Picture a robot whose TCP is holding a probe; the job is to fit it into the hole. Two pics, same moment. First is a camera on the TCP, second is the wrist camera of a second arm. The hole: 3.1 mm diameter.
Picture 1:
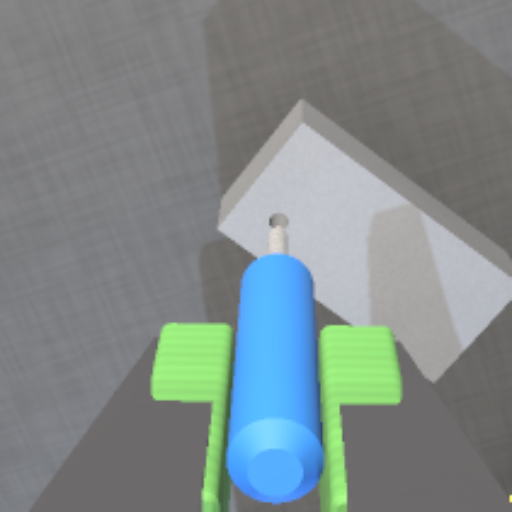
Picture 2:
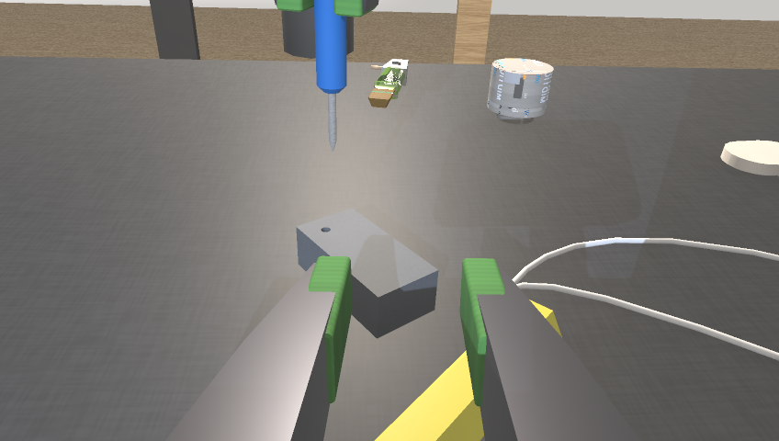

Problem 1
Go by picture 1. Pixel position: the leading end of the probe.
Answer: [278, 226]

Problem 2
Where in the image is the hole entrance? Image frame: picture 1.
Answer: [278, 221]

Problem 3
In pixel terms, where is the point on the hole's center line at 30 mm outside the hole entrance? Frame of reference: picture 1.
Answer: [278, 295]

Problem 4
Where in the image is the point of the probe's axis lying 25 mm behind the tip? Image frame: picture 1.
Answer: [277, 297]

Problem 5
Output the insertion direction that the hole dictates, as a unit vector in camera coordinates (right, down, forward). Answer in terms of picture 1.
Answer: [0.03, -0.36, 0.93]

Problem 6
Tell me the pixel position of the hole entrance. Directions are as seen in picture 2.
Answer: [325, 229]

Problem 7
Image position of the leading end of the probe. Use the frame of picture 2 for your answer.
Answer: [333, 151]

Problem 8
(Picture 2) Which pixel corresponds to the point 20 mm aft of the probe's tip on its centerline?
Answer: [331, 90]

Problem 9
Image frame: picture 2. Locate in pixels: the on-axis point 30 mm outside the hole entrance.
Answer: [323, 146]

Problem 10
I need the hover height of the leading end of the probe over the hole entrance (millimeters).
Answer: 25

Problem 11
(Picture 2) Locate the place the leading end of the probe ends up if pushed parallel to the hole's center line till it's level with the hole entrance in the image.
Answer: [334, 217]

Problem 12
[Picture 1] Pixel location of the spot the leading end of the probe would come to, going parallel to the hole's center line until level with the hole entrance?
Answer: [278, 172]

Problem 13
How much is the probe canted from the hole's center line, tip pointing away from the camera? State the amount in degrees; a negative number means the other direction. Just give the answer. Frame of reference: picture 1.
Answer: 0

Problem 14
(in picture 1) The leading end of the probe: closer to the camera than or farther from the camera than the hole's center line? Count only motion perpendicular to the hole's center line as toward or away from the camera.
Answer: Closer

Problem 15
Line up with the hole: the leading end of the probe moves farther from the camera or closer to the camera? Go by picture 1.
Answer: Farther
